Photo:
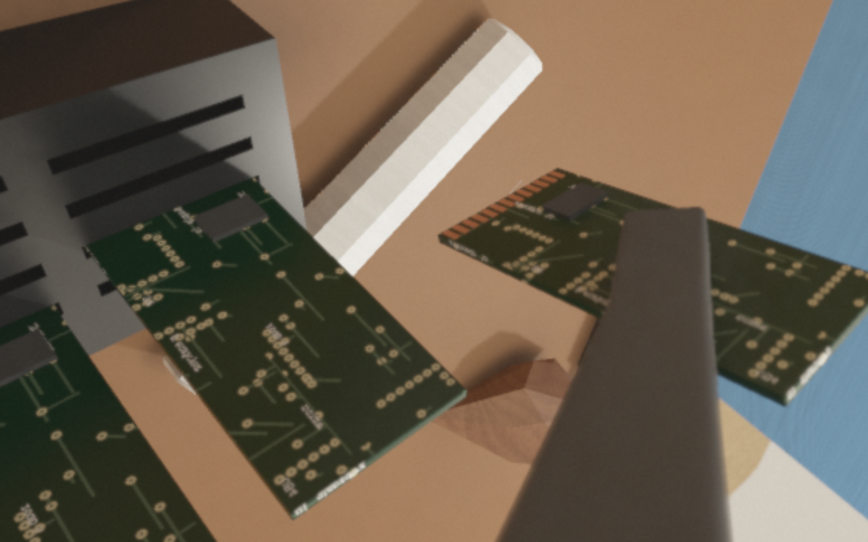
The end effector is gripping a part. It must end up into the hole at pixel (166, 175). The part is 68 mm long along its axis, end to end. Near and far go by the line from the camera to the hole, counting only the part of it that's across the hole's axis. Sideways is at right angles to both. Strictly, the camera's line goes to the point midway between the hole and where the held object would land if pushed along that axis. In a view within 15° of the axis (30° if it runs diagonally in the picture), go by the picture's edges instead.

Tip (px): (501, 202)
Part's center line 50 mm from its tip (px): (730, 293)
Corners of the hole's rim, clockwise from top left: (64, 205), (250, 136), (253, 148), (70, 219)
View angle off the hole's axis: 41 deg
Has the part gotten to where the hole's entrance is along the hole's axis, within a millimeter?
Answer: No
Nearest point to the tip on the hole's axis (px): (292, 312)
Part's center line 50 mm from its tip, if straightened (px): (718, 378)
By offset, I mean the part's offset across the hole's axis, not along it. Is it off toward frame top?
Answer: Yes
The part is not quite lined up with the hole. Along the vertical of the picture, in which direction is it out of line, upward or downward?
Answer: Upward
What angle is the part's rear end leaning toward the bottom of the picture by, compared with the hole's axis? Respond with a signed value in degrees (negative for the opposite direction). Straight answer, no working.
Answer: -10
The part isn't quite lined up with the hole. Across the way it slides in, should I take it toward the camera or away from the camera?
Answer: toward
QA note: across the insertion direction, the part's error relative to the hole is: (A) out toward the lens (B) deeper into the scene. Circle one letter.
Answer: B
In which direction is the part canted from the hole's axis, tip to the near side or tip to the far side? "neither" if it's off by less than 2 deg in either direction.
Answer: Far side
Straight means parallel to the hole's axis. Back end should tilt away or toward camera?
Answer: away
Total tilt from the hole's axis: 19 deg
